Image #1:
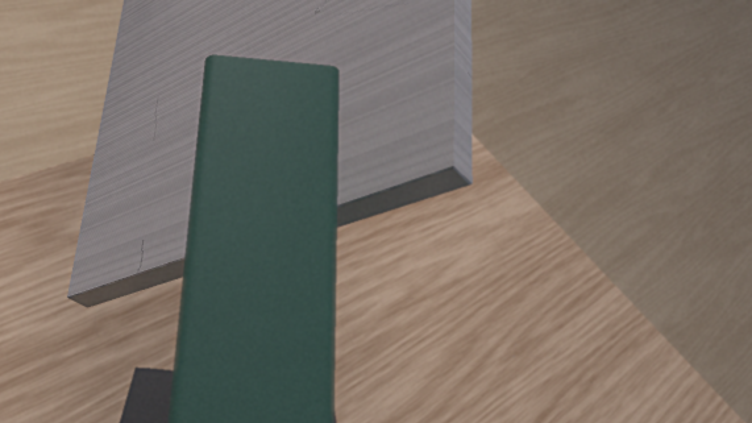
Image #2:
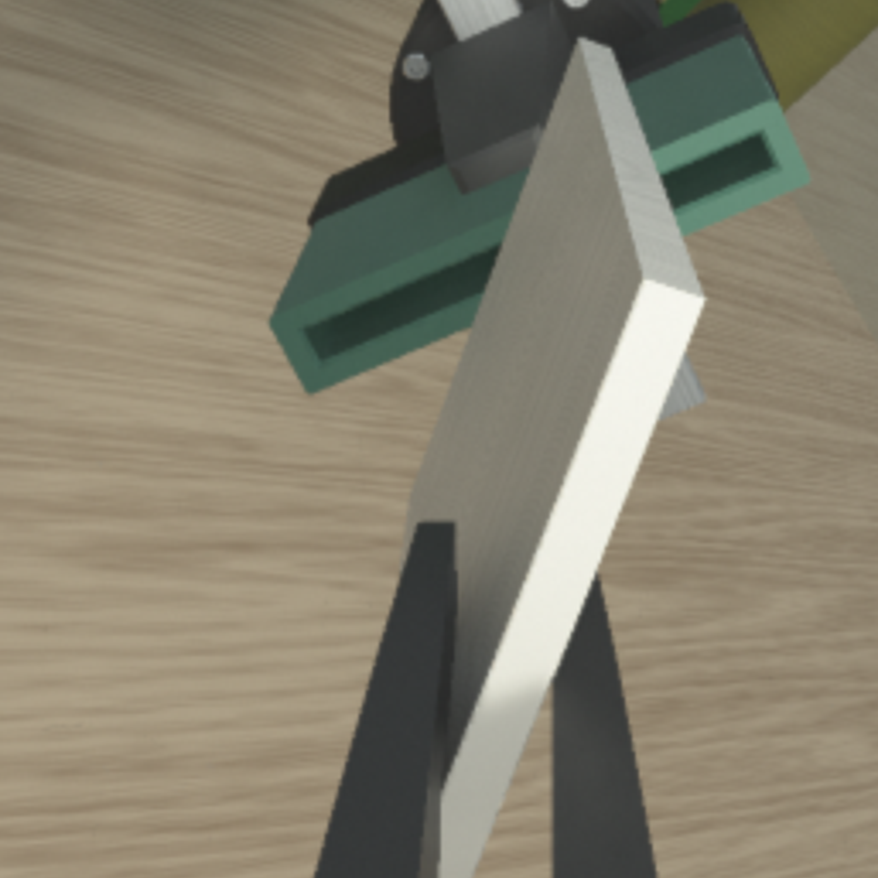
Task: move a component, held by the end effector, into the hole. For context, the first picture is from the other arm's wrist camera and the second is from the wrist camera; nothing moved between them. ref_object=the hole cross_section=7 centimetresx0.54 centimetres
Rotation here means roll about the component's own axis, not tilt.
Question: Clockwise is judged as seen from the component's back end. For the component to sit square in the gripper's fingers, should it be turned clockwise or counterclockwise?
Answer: counterclockwise
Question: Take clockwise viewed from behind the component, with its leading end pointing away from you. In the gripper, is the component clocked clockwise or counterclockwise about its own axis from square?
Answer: clockwise
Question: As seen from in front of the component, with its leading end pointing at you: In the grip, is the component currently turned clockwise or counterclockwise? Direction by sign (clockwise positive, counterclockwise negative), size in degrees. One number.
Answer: -20
